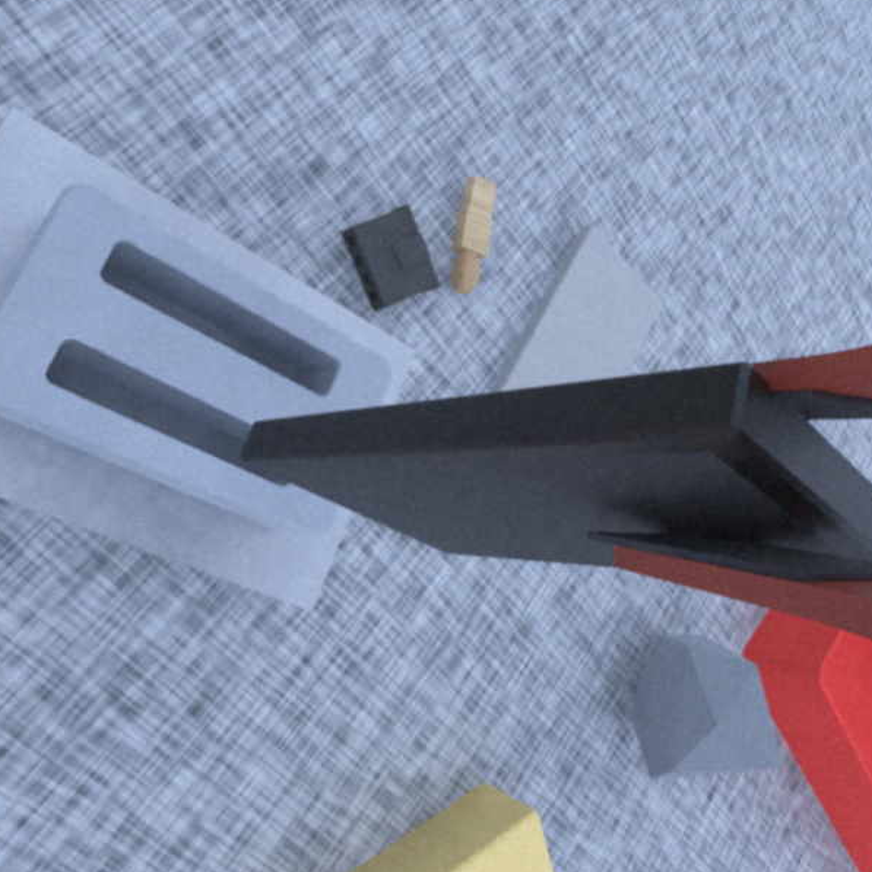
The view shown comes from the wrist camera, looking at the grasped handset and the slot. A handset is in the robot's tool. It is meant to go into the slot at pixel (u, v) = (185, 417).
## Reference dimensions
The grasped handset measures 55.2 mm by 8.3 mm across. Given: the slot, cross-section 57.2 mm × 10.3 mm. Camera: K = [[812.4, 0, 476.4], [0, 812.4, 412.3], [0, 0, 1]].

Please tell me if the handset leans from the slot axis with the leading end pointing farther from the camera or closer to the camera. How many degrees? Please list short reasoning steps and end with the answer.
Leading end at (359, 493)
50 mm back along its center line: (544, 494)
If it were straight, that would be at (511, 504)
The difference has a component of 35.8 px farther from the camera
At about 4.95 px/mm, that's 35.8 / 4.95 = 7.2 mm
Its tail end leans asin(7.2 / 50) = 8° that way, so its leading end points closer to the camera
So: 8 degrees closer
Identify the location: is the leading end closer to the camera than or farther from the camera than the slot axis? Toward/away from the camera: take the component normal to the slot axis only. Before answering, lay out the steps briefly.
Leading end at (359, 493), slot at (185, 417)
Gap along the axis ≈ 33.1 mm
Pushed straight in, it lands at (294, 488)
Its miss has a component of 109.1 px farther from the camera
Scale that way ≈ 4.3 px/mm
Offset = 109.1 / 4.3 = 25.4 mm
So: farther
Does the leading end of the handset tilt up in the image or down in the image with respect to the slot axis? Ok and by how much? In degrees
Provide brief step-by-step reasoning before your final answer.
Leading end at (359, 493)
50 mm back along its center line: (544, 494)
If it were straight, that would be at (511, 504)
The difference has a component of 8.1 px up in the image
At about 6.4 px/mm, that's 8.1 / 6.4 = 1.3 mm
Its tail end leans asin(1.3 / 50) = 1° that way, so its leading end points down in the image
So: 1 degree down
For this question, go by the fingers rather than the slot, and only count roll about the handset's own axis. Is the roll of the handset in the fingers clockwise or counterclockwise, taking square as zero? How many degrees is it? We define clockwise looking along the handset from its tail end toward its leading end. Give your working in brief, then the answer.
Across its leading end, its midline runs from (354, 509) to (364, 477)
Square in the fingers, that would run from (359, 510) to (360, 476)
So it's rolled about 20° clockwise
So: 20 degrees clockwise
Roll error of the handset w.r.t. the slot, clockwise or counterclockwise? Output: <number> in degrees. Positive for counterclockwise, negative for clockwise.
1
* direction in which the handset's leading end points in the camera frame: [-0.69, 0.07, 0.72]
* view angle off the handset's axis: 36 degrees
